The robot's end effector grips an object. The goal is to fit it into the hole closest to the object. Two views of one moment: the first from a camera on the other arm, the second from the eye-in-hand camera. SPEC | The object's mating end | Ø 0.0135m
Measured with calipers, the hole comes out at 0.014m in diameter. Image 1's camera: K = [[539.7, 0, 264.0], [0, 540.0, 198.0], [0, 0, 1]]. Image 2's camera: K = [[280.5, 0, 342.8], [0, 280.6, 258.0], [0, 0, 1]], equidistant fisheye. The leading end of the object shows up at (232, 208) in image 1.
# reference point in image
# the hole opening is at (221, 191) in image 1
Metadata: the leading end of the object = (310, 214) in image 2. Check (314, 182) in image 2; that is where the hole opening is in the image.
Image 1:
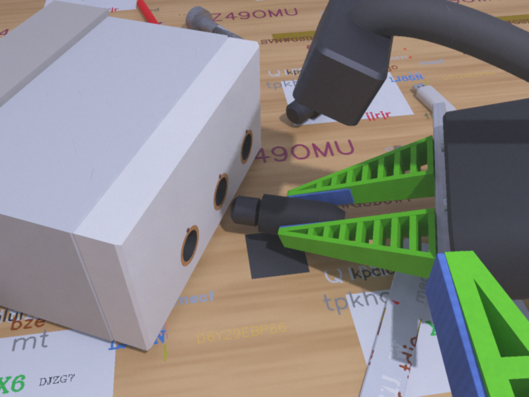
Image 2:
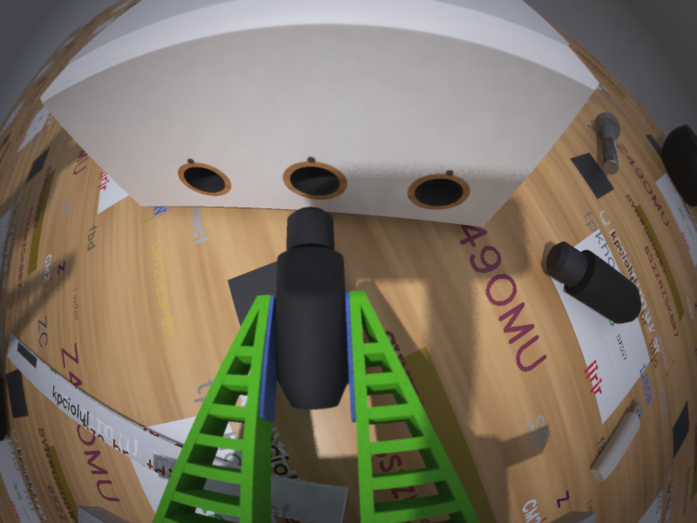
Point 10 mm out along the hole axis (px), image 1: (241, 196)
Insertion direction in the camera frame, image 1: [-0.95, -0.22, 0.24]
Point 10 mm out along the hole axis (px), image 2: (309, 213)
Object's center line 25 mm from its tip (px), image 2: (311, 299)
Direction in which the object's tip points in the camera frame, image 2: [-0.05, -0.94, 0.34]
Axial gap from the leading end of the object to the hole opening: 6.0 mm
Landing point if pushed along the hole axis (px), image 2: (313, 197)
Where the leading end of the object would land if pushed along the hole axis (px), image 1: (221, 206)
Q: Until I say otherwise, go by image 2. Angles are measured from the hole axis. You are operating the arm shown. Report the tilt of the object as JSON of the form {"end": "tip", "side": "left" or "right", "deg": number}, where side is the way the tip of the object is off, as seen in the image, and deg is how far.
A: {"end": "tip", "side": "left", "deg": 8}
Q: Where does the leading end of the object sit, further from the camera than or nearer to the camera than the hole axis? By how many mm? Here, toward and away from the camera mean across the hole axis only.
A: 8.4 mm further
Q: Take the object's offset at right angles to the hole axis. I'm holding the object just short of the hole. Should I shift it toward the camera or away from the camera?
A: I should shift it toward the camera.
